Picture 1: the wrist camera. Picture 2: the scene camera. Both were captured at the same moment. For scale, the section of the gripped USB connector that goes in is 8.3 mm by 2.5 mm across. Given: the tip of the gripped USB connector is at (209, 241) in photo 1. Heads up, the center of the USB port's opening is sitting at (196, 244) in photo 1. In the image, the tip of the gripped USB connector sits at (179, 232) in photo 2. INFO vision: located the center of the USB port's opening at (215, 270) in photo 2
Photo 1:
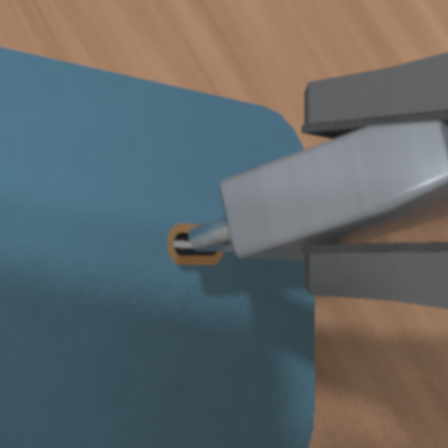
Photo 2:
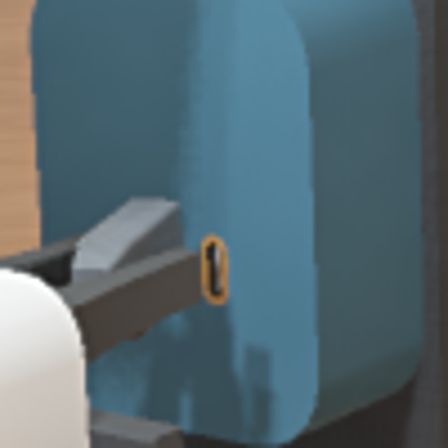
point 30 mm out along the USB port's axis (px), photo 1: (419, 239)
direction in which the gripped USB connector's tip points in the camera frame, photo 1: [-0.84, 0.26, 0.47]
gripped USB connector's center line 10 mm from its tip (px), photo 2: (151, 254)
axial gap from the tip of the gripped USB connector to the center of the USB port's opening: 8 mm
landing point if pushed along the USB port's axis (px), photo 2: (213, 219)
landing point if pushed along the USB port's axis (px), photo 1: (152, 242)
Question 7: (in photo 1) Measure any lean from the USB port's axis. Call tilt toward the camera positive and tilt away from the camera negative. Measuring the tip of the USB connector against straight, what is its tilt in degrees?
+4.9°
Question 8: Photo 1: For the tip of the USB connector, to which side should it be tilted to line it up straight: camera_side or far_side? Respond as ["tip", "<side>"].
["tip", "far_side"]
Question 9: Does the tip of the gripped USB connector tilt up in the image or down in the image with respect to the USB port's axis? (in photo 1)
down
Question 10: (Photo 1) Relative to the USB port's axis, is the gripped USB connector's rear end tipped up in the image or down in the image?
up
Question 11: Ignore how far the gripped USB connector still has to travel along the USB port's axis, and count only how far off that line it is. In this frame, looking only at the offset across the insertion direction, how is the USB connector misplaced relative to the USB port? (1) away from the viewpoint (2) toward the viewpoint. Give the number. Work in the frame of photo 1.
2
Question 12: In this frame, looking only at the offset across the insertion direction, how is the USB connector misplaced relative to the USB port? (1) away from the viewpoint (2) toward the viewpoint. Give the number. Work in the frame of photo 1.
2
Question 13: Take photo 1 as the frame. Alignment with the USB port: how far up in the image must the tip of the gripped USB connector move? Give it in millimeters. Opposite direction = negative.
0
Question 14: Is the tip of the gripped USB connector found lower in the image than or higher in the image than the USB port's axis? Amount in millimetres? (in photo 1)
0 mm
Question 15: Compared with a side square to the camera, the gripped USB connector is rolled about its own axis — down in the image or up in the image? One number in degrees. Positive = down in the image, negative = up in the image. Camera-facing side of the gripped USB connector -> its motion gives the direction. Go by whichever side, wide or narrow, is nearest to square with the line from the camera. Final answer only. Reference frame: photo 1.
-12.0
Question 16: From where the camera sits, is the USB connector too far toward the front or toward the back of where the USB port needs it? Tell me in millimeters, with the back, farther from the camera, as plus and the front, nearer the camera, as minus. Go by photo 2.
-3 mm
